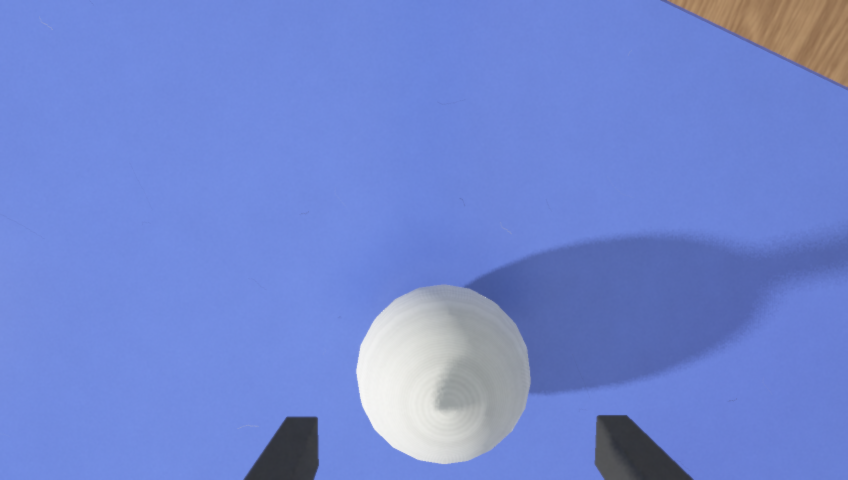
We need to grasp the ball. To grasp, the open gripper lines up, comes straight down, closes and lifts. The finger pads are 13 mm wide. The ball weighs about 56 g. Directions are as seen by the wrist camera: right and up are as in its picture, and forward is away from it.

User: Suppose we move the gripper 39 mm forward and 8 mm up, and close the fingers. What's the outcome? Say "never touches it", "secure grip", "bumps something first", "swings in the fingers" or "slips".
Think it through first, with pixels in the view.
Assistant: Open fingertips: (344, 369) and (556, 369)
Their height above the table: 33 mm
Way in: clear.
The fingers overlap it by 23 mm from their tips.
Width at the pads: 55 mm
Once gripped, the pads press on it about 10° from head-on.
Weight: about 56 g
Center of mass: (443, 370), 3 mm horizontally from the middle of where it's gripped
The pads can hold that.
Answer: secure grip

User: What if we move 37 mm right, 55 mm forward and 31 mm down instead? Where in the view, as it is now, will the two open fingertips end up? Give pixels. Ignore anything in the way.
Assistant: (457, 470) and (650, 469)

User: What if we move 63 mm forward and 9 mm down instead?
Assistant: (353, 401) and (539, 400)

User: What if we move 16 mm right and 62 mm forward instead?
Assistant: (396, 376) and (583, 375)

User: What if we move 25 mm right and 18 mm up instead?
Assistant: (421, 369) and (698, 368)

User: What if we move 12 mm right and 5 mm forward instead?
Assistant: (368, 434) and (635, 433)
